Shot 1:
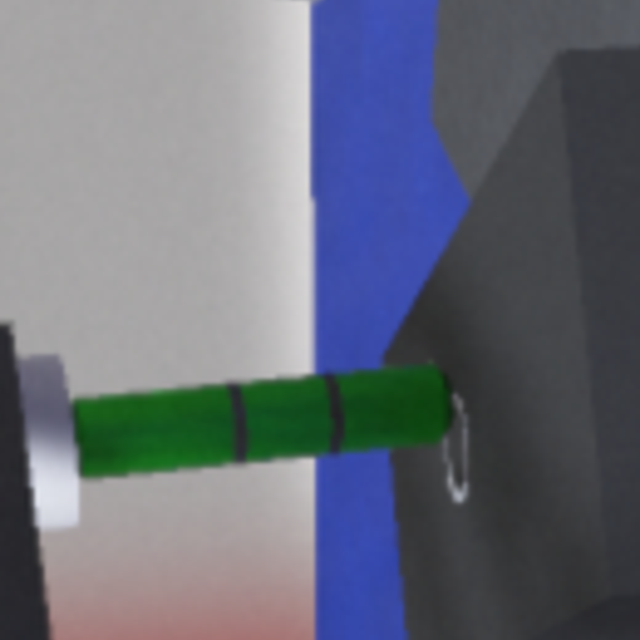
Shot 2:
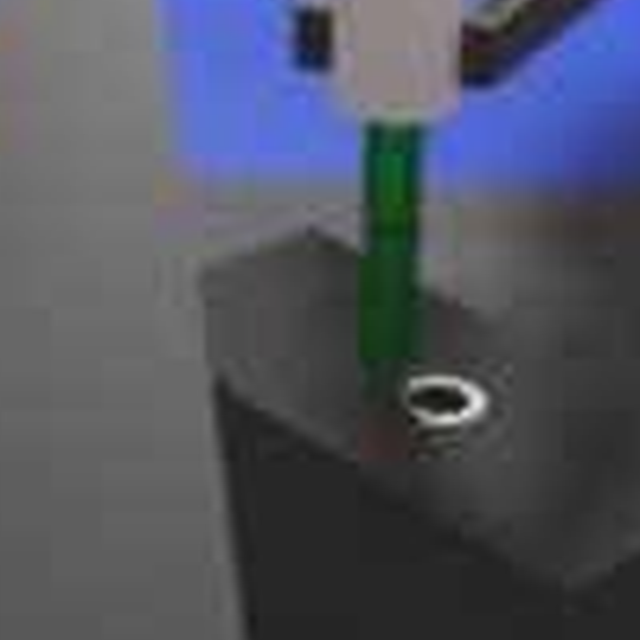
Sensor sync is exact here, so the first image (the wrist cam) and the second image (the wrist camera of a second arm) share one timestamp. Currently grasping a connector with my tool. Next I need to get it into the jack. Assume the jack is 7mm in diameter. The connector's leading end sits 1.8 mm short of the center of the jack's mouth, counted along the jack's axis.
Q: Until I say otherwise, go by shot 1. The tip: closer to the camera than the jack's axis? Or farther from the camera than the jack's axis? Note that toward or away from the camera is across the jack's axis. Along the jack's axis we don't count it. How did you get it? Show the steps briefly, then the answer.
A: Shot 1: tip at (446, 402), jack at (457, 448)
Shot 2: tip at (386, 370), jack at (441, 399)
Let g be the gap along the axis, d the offset away from shot 1's camera, and s the offset downward in shot 1
s ≈ -3.6 mm
In shot 1 it looks 0.7 mm out along the axis: 0.98 g + 0.21 d = 0.7
In shot 2 it looks 2.6 mm out along the axis: 0.86 g - 0.41 d + 0.3 s = 2.6
Solving: g = 1.8 mm, d = -5.2 mm
Answer: closer
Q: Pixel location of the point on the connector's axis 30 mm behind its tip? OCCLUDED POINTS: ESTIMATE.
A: (66, 440)
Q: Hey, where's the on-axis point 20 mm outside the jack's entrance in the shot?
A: (212, 466)
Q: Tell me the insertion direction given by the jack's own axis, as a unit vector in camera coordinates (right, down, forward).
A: [1.00, -0.08, 0.03]
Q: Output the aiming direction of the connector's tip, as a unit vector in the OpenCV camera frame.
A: [0.99, -0.12, 0.11]
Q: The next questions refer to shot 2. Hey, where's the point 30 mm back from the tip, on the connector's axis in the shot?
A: (395, 103)
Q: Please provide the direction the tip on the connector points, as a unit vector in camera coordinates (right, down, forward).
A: [-0.01, 0.95, 0.31]
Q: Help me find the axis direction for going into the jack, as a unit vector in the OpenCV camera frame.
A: [-0.03, 0.92, 0.39]
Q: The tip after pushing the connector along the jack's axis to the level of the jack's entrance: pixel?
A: (385, 385)
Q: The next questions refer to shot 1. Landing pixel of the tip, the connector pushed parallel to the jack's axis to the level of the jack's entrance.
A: (468, 401)
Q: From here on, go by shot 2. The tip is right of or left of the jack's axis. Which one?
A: left
